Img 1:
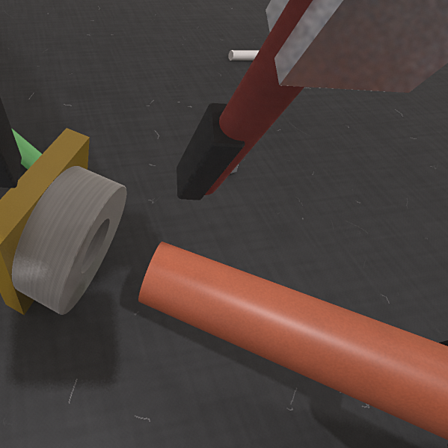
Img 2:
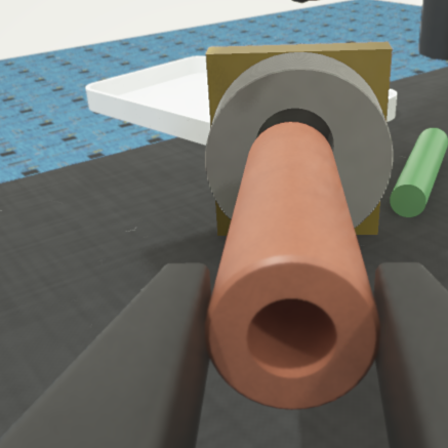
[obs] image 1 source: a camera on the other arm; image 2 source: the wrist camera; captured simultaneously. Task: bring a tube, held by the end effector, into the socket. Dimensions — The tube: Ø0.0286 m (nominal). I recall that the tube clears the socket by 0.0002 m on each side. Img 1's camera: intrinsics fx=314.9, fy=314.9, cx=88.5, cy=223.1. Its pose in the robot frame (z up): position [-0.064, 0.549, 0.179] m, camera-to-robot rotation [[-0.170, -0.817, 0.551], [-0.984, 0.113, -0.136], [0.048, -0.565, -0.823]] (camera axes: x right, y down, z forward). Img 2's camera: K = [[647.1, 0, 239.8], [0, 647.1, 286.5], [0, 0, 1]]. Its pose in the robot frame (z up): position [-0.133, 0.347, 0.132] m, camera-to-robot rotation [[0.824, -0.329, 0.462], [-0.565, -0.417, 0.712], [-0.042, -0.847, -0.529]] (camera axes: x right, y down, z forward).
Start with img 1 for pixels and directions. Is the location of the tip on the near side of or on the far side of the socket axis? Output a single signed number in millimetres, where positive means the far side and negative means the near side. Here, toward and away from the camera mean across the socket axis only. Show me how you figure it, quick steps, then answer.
Img 1: tip at [151, 271], socket at [95, 245]
Img 2: tip at [290, 166], socket at [294, 147]
Let g be the gap along the axis, d the offset away from img 1's camera, and s the offset downward in img 1
s ≈ -0.6 mm
In img 1 it looks 27.0 mm out along the axis: 0.98 g + 0.19 d = 27.0
In img 2 it looks 6.1 mm out along the axis: 0.34 g + 0.83 d + 0.45 s = 6.1
Solving: g = 28.3 mm, d = -3.9 mm
=> -3.9

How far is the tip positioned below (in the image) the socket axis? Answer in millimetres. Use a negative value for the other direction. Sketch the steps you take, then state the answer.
Tip at [151, 271], socket at [95, 245]
Gap along the axis ≈ 28.3 mm
Pushed straight in, it lands at [95, 244]
Its miss has a component of 1.3 px toward the top of the picture
Scale that way ≈ 2.12 px/mm
Offset = 1.3 / 2.12 = 0.6 mm
=> -0.6

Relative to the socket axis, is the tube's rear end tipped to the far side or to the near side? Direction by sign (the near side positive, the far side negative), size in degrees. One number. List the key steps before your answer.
If it were straight, the tube would be seen about 90° from end-on
It's seen about 83° from end-on
Its rear end leans 90 - 83 = 7° to the near side, so its tip points to the far side
=> 7

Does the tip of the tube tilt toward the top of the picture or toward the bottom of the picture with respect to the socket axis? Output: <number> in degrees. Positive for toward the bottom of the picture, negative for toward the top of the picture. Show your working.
Tip at [151, 271]
50 mm back along its center line: [272, 320]
If it were straight, that would be at [264, 327]
The difference has a component of 8.9 px toward the top of the picture
At about 2.51 px/mm, that's 8.9 / 2.51 = 3.5 mm
Its rear end leans asin(3.5 / 50) = 4° that way, so its tip points toward the bottom of the picture
=> 4

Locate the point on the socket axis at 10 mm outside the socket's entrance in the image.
[114, 255]

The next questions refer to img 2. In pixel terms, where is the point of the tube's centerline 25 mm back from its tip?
[290, 186]

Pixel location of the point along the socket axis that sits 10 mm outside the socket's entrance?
[294, 157]

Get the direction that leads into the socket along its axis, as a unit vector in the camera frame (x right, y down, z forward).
[0.07, -0.53, 0.84]

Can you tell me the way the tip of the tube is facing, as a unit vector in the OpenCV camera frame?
[0.07, -0.41, 0.91]

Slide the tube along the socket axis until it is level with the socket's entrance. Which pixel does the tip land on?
[290, 137]

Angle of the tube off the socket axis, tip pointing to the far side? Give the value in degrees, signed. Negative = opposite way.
8

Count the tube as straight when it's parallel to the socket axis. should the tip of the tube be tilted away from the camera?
no
